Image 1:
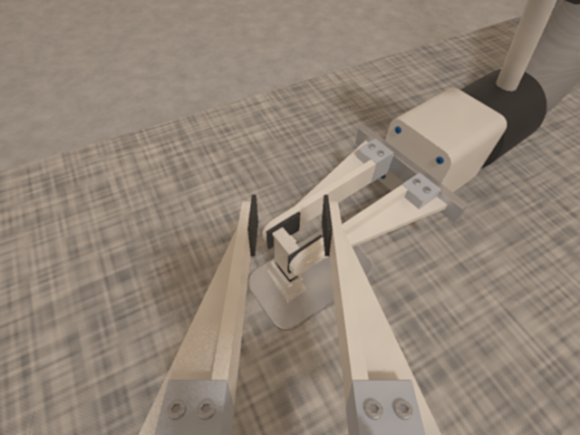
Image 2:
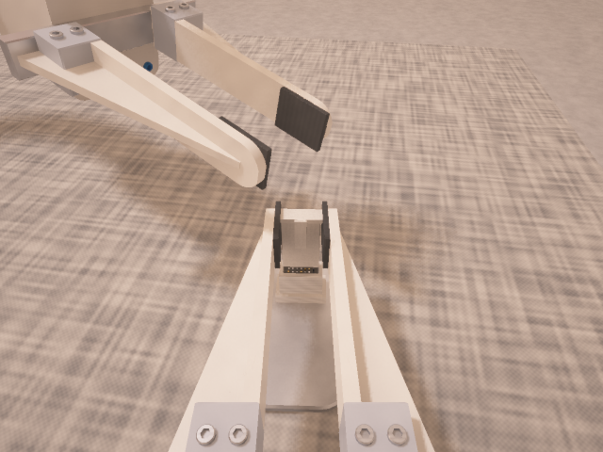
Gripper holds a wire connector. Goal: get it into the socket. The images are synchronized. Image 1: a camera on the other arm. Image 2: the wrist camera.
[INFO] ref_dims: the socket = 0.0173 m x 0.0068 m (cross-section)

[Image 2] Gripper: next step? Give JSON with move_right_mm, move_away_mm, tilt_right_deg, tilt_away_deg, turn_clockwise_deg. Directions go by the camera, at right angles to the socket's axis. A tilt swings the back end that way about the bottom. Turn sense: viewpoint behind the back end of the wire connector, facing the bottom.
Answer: {"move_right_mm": 0.0, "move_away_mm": 0.0, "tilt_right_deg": 0, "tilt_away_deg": 0, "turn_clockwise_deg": 0}

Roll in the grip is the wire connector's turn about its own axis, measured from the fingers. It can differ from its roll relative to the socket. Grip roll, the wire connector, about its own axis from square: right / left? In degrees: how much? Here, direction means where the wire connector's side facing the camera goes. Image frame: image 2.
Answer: Left, 2 degrees
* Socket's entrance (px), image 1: [286, 269]
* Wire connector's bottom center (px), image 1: [286, 266]
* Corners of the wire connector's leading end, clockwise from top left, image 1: [274, 259], [282, 254], [298, 274], [289, 279]
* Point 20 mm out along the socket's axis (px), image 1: [286, 254]
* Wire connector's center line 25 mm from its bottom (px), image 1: [286, 246]
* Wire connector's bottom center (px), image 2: [300, 262]
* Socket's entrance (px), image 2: [301, 268]
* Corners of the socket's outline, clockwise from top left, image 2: [283, 262], [318, 263], [319, 273], [282, 273]
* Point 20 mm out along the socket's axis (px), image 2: [301, 238]
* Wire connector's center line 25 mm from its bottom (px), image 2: [300, 222]
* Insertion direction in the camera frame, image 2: [0.00, 0.74, 0.67]
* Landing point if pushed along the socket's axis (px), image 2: [300, 268]
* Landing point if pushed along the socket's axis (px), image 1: [286, 270]

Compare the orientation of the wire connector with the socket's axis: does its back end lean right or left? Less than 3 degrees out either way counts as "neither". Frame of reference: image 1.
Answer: neither
